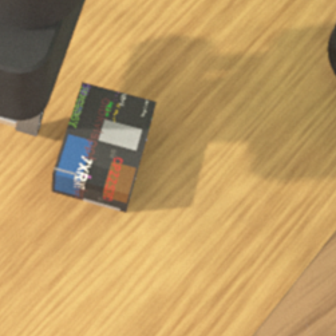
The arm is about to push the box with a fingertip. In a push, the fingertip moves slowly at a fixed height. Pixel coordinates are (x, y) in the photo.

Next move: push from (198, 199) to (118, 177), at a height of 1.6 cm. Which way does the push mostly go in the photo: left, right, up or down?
left

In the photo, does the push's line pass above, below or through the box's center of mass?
Below it

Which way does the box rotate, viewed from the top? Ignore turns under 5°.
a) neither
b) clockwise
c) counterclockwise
b
